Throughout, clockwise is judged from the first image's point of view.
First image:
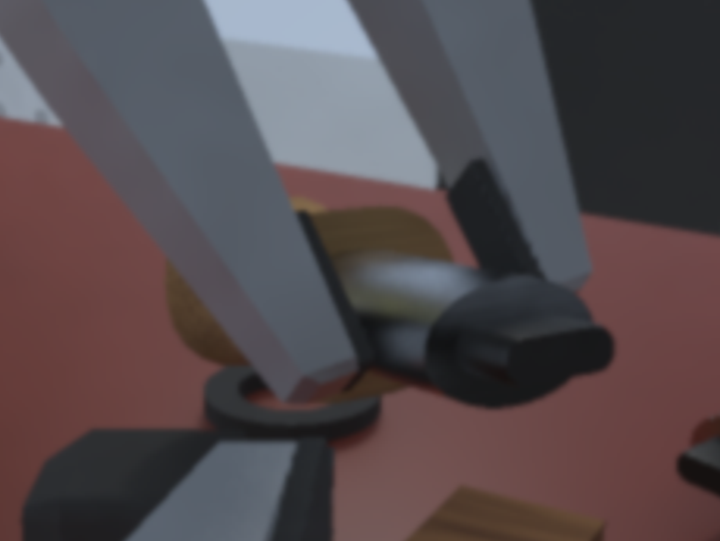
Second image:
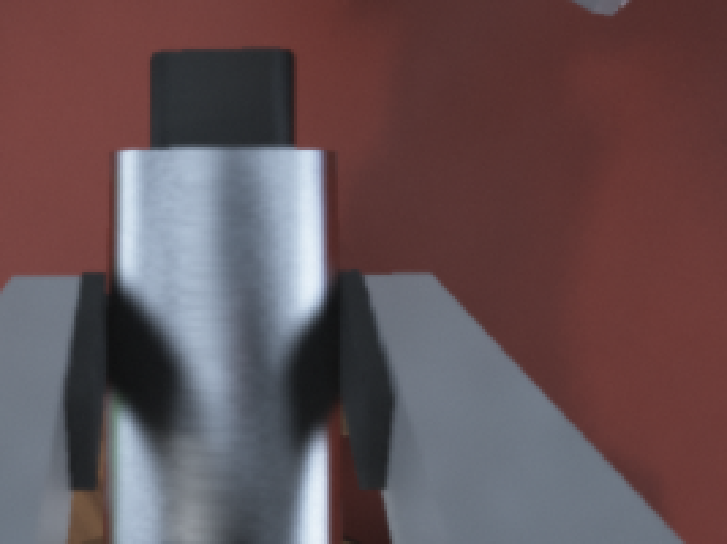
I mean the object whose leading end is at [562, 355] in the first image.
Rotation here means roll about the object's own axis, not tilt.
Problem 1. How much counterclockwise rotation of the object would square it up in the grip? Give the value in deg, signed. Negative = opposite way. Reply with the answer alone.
10

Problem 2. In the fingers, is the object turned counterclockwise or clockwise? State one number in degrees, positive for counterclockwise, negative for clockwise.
-10
